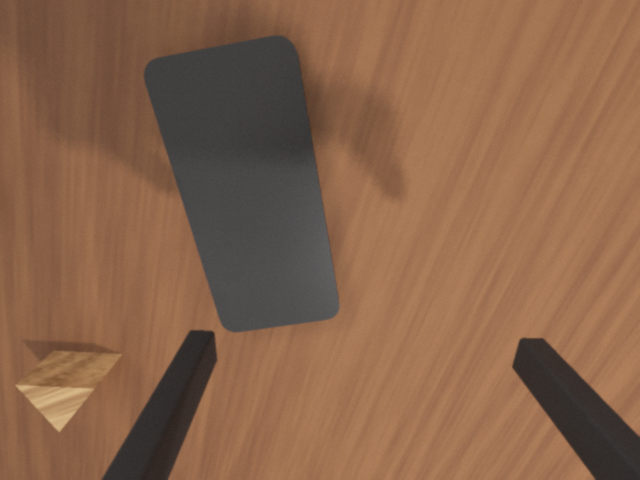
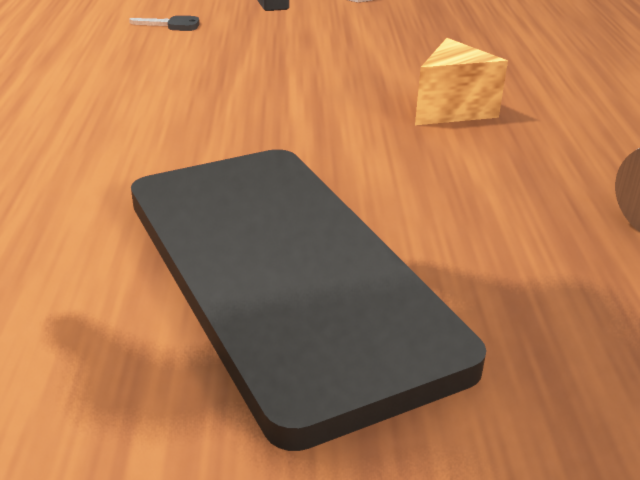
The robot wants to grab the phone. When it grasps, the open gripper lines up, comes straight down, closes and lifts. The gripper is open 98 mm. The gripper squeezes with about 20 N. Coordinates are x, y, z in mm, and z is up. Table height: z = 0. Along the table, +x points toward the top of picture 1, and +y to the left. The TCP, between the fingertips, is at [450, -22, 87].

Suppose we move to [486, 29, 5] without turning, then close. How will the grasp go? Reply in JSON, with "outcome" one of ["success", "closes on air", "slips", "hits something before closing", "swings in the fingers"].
{"outcome": "success"}
